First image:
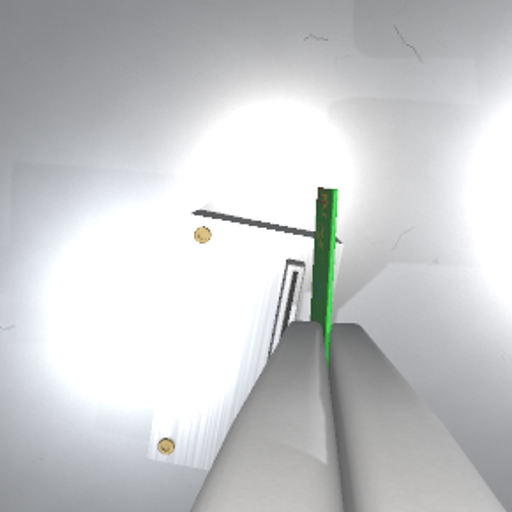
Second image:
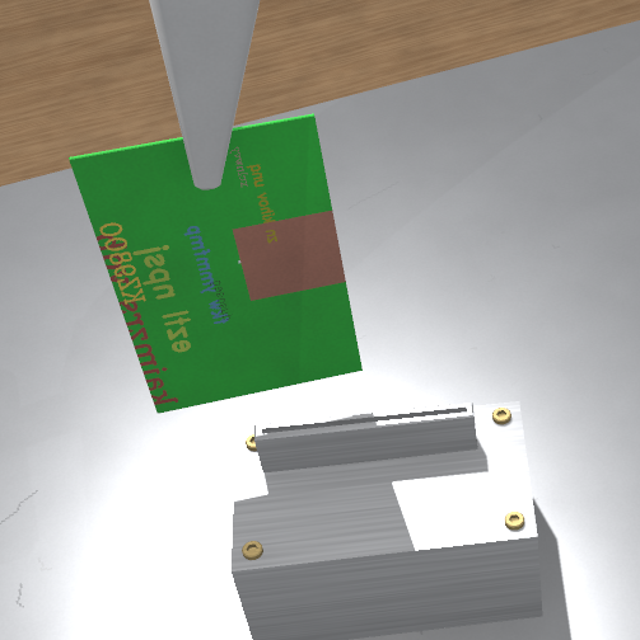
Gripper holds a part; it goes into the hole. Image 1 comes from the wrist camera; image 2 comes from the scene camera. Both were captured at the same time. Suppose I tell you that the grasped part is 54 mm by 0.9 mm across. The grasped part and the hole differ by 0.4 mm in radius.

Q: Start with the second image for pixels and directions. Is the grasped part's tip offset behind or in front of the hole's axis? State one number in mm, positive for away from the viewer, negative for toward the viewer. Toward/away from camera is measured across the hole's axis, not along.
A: 9.0
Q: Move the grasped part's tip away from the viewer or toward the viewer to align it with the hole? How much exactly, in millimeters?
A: Toward, 9.0 mm
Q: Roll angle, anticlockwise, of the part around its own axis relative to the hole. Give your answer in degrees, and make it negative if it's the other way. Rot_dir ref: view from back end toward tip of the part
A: 8
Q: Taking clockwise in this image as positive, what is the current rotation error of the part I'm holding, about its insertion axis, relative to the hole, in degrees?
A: -8°
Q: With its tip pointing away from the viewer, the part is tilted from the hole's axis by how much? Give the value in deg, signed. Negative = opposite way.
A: 1
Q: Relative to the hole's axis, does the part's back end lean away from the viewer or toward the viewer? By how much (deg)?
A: Toward, 1 deg
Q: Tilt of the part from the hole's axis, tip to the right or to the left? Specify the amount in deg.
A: 0 deg
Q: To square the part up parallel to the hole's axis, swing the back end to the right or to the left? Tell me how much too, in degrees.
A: 0 deg
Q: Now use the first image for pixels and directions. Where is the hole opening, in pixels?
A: (277, 362)
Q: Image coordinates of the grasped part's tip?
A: (313, 284)
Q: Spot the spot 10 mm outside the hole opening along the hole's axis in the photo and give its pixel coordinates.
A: (277, 370)
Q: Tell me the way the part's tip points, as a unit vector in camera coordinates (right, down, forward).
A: [-0.08, -0.06, 1.00]
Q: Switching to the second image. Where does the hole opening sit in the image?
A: (364, 420)
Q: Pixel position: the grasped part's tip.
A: (261, 391)
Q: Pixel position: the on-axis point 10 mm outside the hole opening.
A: (359, 395)
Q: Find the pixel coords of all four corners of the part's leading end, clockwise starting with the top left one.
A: (162, 410), (357, 369), (357, 372), (163, 413)
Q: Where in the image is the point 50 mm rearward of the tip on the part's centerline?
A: (224, 253)
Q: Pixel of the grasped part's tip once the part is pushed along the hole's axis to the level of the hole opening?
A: (267, 416)
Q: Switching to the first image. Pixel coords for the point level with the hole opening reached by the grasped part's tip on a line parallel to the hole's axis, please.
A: (311, 279)
